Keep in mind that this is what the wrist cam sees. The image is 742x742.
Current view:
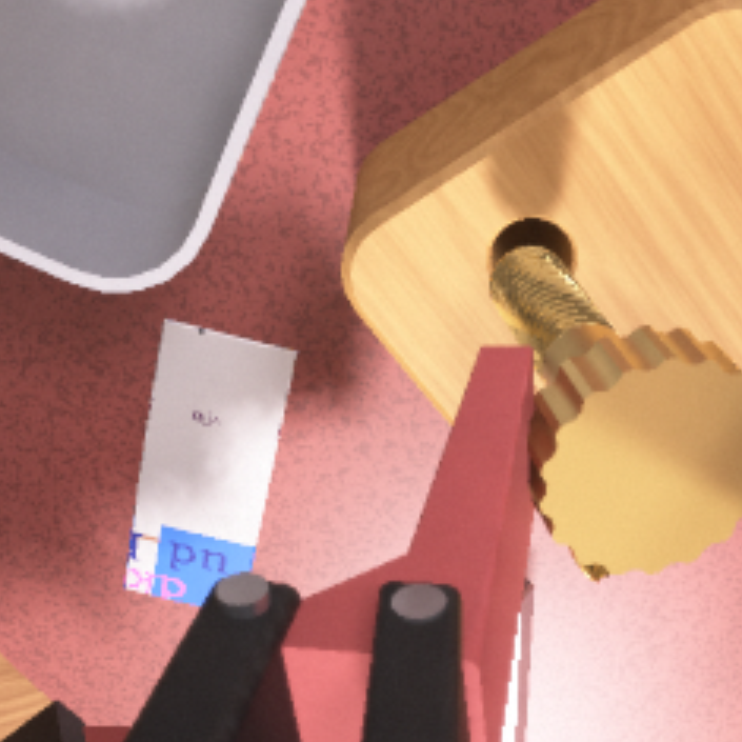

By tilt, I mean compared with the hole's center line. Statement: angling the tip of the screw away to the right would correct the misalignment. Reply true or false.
true
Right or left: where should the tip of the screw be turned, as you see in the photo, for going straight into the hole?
right
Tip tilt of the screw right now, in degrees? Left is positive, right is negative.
+13°
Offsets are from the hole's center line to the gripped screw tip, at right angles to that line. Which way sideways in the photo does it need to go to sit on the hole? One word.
right
